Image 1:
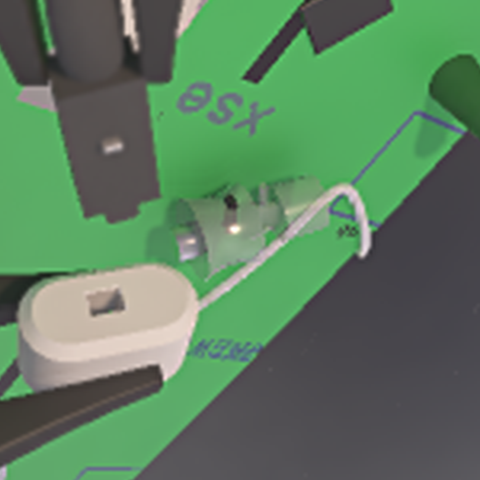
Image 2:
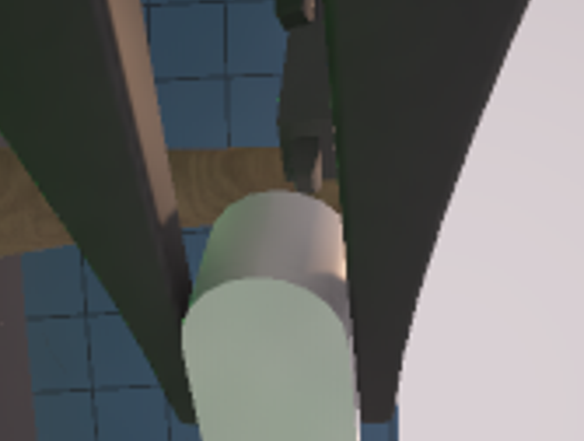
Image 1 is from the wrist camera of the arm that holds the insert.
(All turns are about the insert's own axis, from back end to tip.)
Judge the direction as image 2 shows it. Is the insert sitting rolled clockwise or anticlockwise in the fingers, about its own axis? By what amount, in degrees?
18.1 degrees clockwise
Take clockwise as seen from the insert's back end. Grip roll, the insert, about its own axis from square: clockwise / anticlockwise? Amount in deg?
18.1 degrees anticlockwise
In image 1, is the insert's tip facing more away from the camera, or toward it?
away
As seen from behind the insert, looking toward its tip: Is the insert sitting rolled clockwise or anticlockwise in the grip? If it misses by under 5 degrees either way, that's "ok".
anticlockwise
